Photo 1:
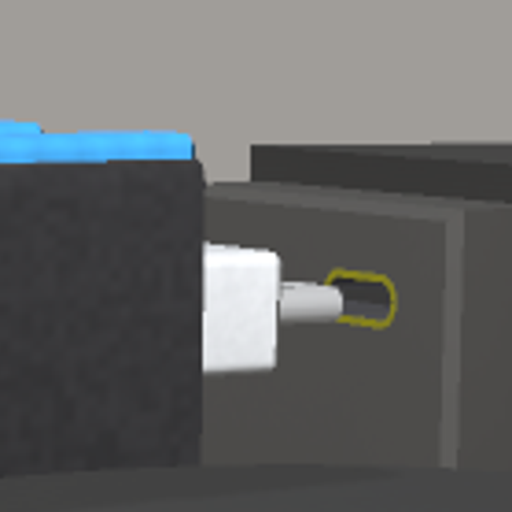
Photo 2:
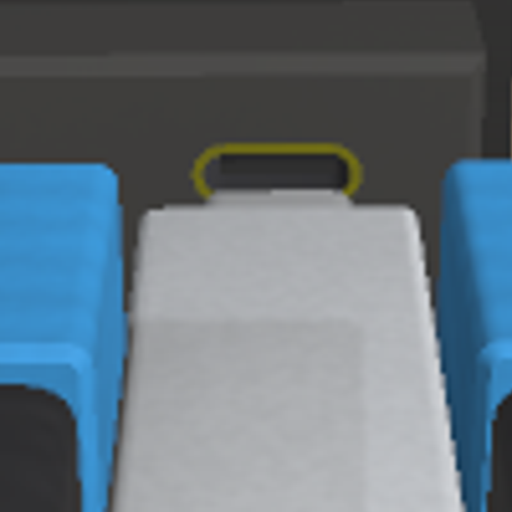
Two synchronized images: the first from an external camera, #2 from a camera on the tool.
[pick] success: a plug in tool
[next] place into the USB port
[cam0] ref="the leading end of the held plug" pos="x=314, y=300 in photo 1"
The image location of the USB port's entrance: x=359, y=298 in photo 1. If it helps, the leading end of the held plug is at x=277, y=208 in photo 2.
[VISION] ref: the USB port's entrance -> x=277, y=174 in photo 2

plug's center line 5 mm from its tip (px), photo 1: x=255, y=303
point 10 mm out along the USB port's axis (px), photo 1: x=242, y=305
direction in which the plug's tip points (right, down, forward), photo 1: [0.73, 0.06, 0.68]
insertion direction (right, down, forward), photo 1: [0.73, 0.05, 0.68]
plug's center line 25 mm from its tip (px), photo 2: x=282, y=486
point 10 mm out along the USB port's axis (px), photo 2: x=278, y=264
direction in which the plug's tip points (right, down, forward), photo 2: [-0.02, -0.43, 0.90]
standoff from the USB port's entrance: 3.9 mm
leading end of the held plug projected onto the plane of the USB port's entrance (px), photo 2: x=277, y=174
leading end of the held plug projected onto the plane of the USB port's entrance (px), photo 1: x=359, y=298
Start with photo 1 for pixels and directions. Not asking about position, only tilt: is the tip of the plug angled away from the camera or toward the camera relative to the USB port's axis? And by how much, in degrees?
0.0 degrees
